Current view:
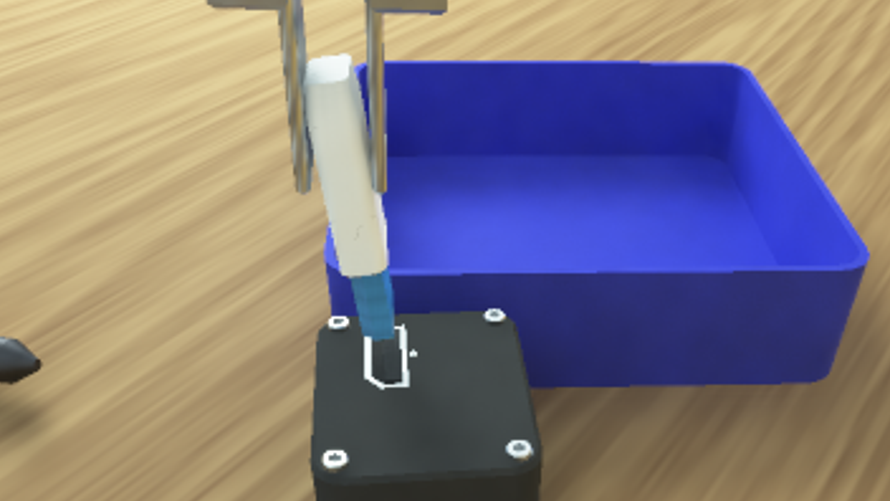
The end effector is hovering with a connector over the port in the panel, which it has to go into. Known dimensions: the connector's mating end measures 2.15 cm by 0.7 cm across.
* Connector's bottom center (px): (378, 318)
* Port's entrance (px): (385, 356)
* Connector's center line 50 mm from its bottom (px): (331, 87)
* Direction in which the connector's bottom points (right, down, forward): [0.10, 0.79, 0.60]
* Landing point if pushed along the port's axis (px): (382, 365)
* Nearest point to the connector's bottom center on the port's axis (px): (382, 309)
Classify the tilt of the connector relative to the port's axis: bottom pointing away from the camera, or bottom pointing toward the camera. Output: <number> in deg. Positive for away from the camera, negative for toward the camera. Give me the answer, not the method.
-8
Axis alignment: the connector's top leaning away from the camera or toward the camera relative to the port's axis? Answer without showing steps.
Away
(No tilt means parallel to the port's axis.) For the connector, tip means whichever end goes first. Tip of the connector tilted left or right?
Right
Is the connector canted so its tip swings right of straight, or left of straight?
Right
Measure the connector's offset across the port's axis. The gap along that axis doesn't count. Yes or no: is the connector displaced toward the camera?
Yes
